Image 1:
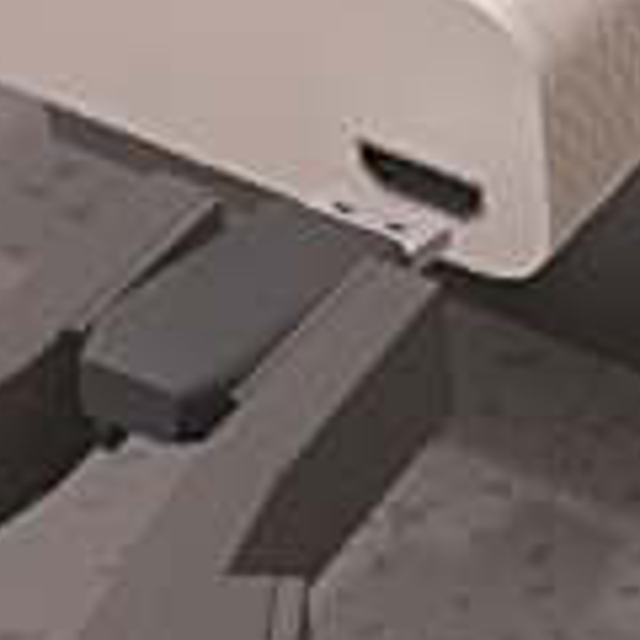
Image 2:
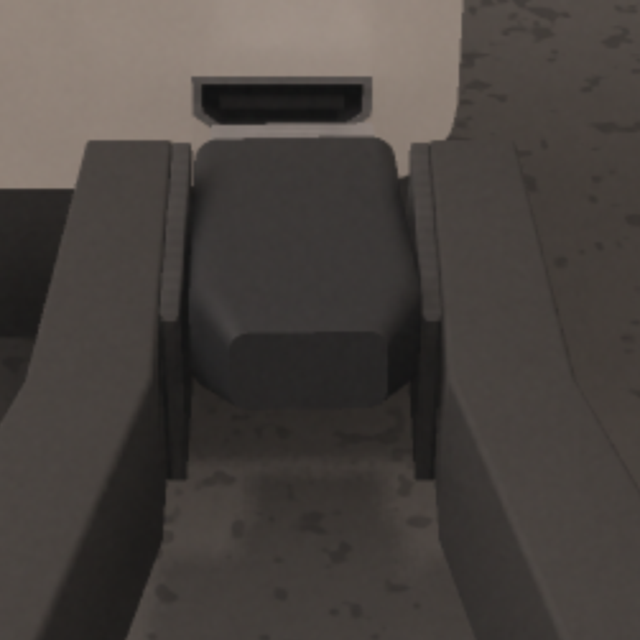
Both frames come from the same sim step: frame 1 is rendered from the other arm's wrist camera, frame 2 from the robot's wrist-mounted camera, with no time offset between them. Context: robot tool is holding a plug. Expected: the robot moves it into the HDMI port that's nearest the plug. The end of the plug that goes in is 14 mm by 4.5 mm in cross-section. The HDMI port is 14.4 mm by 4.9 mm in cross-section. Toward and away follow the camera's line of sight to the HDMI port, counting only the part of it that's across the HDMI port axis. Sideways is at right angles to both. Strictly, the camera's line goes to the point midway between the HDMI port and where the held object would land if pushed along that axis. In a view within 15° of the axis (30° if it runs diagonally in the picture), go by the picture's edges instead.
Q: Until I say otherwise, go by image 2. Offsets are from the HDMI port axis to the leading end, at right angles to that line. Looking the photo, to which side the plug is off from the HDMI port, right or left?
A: Right
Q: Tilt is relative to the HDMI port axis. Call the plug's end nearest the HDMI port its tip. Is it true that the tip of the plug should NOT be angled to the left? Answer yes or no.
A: yes
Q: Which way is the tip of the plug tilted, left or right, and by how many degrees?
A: Left, 2 degrees
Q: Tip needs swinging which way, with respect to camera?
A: Toward the camera.
